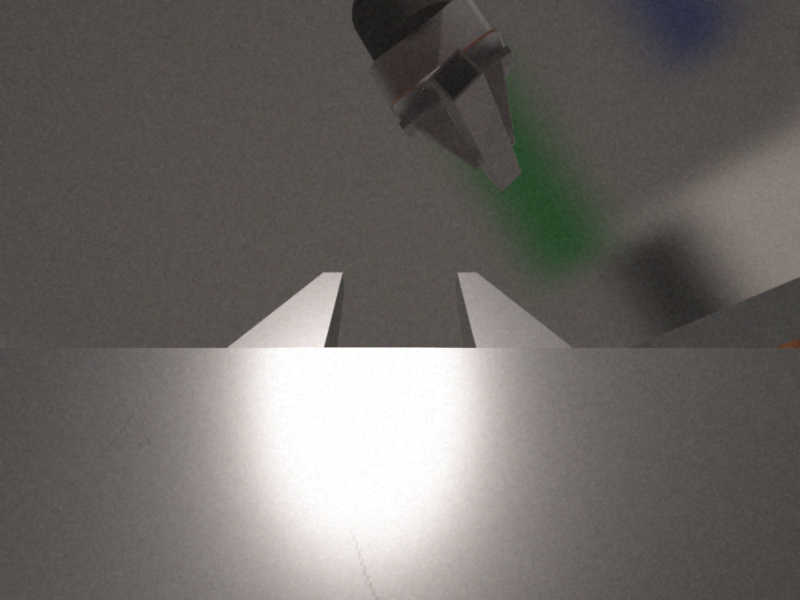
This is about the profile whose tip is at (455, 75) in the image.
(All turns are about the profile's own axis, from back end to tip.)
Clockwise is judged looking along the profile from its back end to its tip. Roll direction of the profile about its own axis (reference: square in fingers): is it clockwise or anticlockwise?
clockwise
